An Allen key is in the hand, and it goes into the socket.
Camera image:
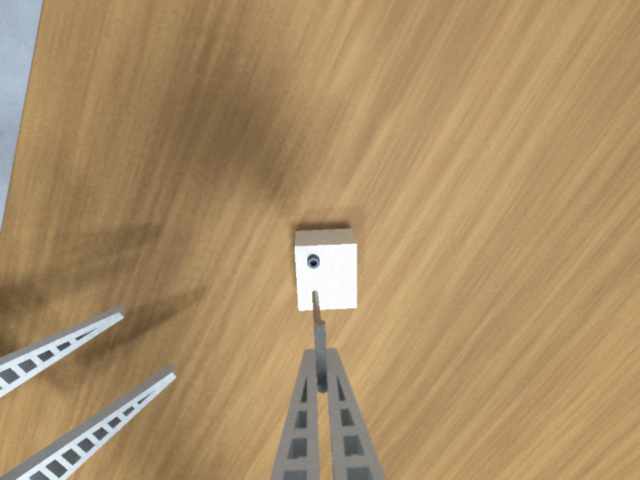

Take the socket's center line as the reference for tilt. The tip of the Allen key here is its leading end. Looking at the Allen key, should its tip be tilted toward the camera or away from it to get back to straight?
toward
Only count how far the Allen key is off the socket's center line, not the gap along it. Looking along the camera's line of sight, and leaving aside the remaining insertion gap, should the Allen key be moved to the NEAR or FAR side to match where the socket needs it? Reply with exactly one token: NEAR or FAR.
NEAR
